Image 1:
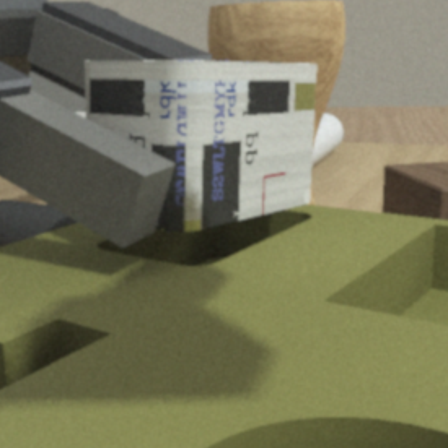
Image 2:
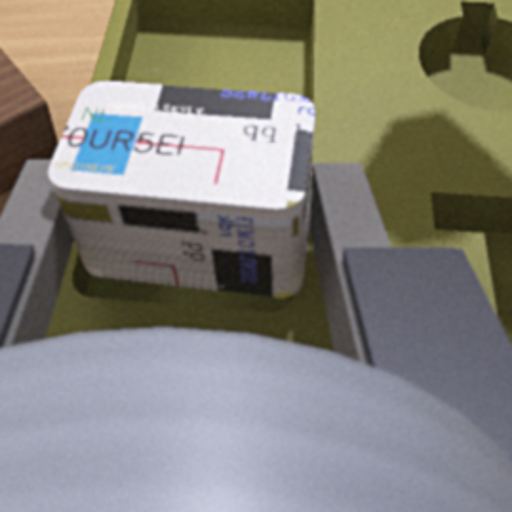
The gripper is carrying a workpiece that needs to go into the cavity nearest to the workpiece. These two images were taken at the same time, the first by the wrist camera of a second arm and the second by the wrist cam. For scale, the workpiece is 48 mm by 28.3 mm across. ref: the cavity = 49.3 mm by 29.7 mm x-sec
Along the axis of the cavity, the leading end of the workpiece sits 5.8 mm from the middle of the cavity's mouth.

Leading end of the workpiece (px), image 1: (204, 207)
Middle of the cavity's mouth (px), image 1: (210, 229)
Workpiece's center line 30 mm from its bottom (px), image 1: (206, 66)
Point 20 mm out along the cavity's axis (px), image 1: (208, 140)
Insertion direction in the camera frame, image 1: [0.03, 0.97, 0.26]
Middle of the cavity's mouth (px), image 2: (187, 246)
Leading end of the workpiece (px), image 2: (199, 231)
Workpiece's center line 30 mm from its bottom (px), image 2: (184, 142)
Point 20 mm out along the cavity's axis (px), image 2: (182, 194)
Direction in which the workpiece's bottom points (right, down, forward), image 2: [0.08, 0.65, 0.76]
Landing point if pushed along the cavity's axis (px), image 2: (200, 246)
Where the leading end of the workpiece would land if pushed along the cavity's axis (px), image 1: (204, 232)

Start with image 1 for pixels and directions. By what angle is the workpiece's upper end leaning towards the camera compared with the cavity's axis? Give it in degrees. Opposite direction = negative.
-3

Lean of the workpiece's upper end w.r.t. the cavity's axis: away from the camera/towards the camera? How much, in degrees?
Away, 3°

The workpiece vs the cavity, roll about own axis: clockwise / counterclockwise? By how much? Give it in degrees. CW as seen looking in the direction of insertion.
Clockwise, 5°

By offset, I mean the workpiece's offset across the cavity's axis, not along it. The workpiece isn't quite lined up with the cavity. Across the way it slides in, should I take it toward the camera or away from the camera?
away

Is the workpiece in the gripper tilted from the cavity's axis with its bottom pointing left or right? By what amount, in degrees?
Left, 2°

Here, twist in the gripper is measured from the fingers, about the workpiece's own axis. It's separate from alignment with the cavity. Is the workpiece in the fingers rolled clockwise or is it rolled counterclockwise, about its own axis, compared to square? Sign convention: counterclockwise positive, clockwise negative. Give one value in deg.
-10

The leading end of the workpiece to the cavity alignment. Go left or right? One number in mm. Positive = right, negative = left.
+1

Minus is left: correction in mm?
1 mm

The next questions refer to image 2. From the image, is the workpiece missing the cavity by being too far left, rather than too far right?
No

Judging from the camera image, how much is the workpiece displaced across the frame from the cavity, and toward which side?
3 mm toward the right

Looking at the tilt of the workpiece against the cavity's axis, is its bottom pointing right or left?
Right

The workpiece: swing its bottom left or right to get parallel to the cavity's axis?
Left
